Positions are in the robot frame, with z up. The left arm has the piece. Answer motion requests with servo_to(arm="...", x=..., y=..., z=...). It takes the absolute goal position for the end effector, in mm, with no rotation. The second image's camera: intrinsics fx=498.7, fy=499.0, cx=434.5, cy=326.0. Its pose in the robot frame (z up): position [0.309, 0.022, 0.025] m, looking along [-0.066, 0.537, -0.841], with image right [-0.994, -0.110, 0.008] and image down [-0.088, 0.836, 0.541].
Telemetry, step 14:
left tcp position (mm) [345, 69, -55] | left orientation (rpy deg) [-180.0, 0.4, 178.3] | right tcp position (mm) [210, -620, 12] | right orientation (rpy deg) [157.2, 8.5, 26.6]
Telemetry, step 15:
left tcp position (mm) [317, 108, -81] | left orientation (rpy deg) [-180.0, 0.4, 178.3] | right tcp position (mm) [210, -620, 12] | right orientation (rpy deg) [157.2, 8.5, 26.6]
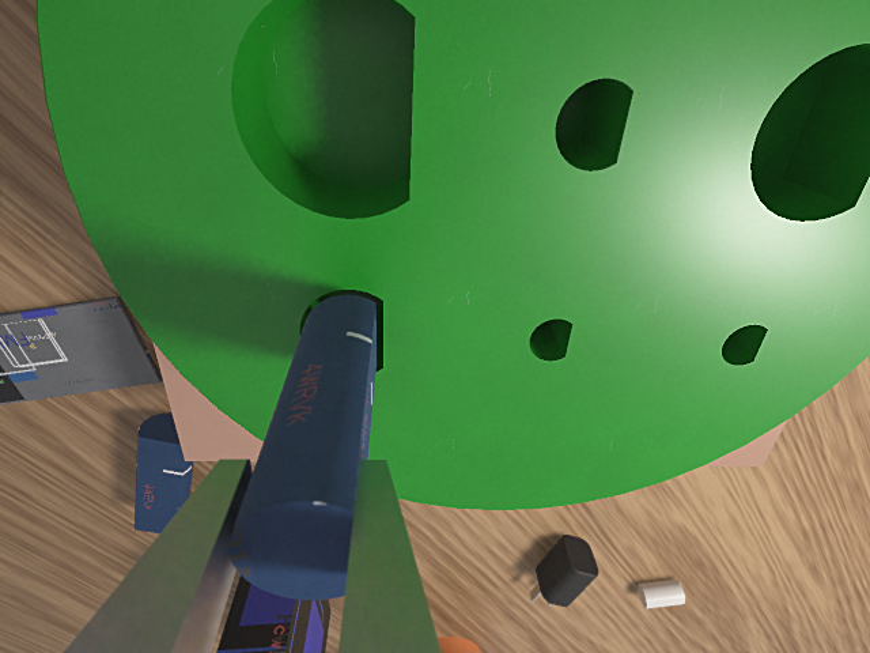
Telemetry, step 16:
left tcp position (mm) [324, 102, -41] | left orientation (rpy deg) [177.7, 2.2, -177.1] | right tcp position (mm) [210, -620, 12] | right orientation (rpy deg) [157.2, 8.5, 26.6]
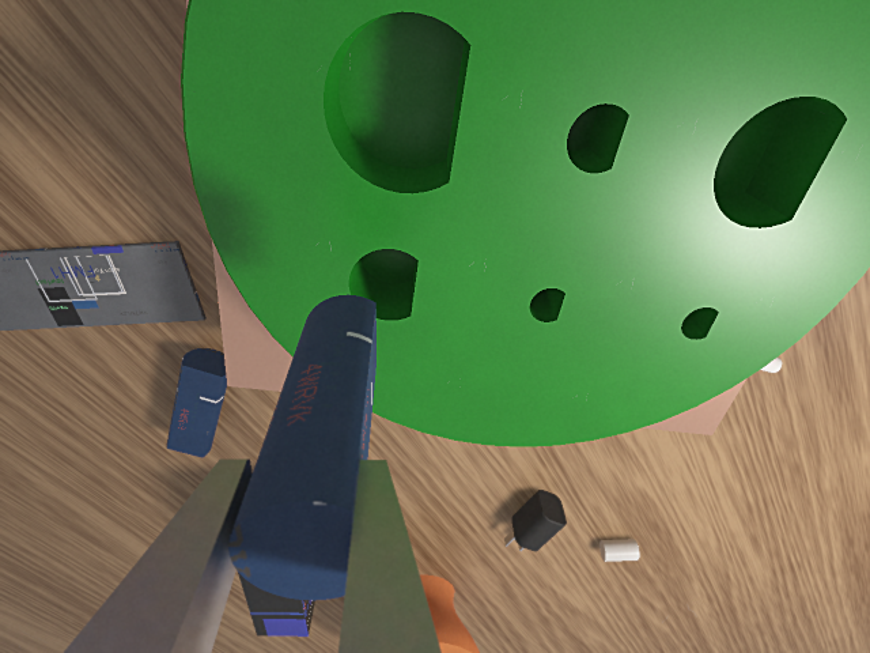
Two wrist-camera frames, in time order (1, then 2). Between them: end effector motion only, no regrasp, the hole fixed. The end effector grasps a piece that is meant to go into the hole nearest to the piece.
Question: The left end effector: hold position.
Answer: servo_to(arm="left", x=324, y=102, z=-41)
